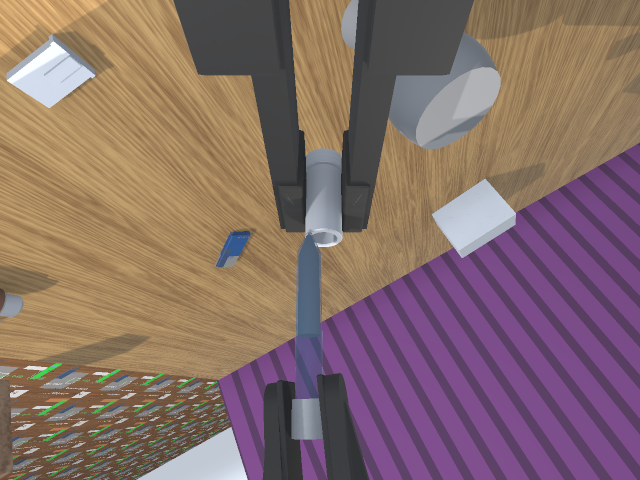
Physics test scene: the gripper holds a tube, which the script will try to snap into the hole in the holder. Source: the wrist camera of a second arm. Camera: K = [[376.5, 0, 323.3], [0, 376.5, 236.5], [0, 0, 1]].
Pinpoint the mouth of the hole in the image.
[323, 238]

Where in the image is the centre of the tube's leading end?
[309, 233]

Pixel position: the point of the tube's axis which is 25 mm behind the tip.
[309, 302]

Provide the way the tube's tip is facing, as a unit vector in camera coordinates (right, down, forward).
[-0.02, -0.91, 0.42]

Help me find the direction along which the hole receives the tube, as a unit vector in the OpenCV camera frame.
[0.00, -0.87, 0.49]

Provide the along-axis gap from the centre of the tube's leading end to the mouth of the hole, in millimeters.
0.2 mm

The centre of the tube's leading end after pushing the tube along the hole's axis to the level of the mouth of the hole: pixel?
[309, 233]

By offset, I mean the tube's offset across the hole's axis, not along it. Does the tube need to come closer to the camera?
No.

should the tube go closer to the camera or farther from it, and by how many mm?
farther from the camera, 4.2 mm

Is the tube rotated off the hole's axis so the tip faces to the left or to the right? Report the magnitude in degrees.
Left, 1°

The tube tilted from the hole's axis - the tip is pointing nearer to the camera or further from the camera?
Nearer

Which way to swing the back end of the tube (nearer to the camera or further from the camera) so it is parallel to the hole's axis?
Nearer
